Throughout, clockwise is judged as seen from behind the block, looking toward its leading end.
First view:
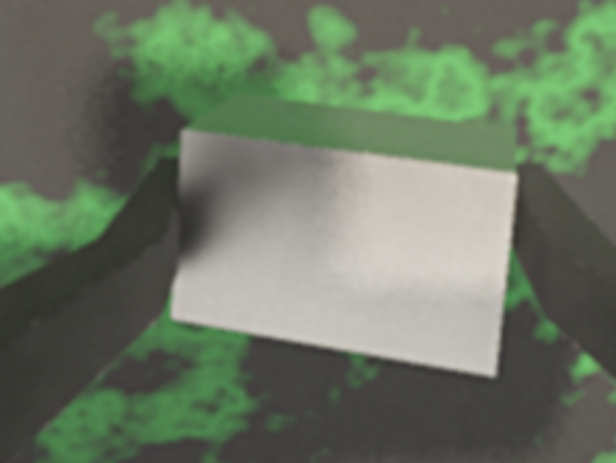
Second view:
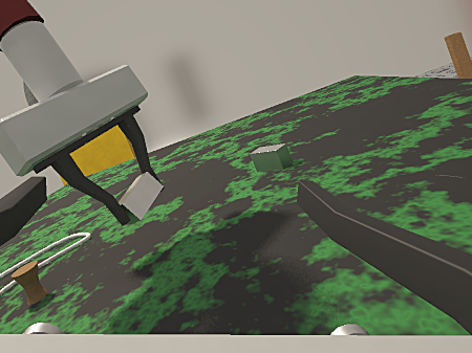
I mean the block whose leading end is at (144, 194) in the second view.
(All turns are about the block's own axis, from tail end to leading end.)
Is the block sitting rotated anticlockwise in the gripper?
No
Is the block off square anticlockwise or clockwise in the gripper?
Clockwise
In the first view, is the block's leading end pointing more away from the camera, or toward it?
Away
